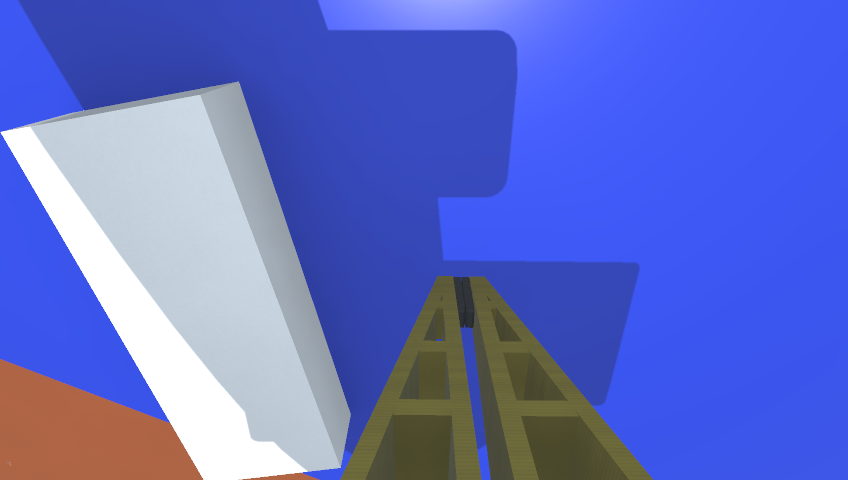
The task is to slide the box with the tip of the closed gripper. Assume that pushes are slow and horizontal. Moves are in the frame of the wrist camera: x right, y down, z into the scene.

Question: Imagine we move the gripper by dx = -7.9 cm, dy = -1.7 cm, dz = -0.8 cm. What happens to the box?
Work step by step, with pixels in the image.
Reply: The push goes from [460, 284] to [147, 221].
In the image, it goes mostly left.
The center of mass is at [220, 309]. Projected to the push's height, it's at [216, 313].
The push's line passes above the center of mass.
Pushing left, above the center of mass, turns it counterclockwise.
Answer: It slides, and turns counterclockwise by about 30° (seen from above).
